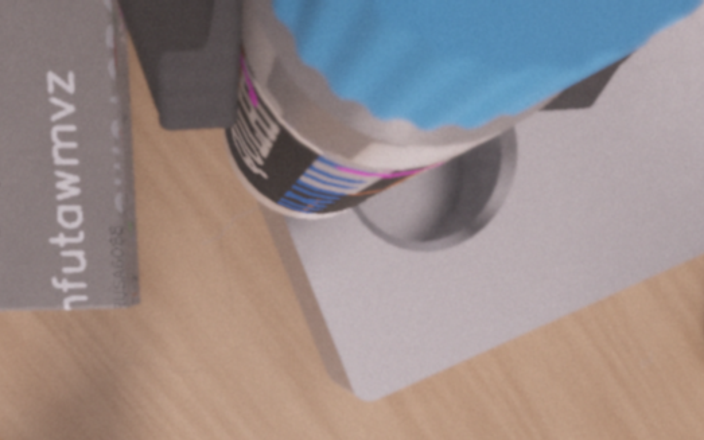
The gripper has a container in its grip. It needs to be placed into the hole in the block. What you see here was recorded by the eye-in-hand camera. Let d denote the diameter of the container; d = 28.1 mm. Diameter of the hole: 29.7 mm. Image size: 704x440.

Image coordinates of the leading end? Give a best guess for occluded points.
[310, 127]
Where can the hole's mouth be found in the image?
[429, 158]
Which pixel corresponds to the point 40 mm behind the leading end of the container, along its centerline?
[385, 18]
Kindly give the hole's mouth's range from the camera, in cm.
12.6 cm
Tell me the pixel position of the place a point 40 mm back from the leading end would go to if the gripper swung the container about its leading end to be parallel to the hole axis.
[399, 13]
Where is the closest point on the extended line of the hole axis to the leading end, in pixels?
[464, 139]
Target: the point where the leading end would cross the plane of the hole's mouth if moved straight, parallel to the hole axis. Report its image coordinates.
[294, 148]
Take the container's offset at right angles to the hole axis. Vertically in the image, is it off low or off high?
High
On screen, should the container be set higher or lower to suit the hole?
lower
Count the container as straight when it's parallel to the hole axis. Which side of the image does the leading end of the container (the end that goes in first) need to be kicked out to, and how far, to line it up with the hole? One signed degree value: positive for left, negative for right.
1.9°
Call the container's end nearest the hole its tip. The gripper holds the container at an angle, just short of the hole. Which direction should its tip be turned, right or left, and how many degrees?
Left, 1.9 degrees
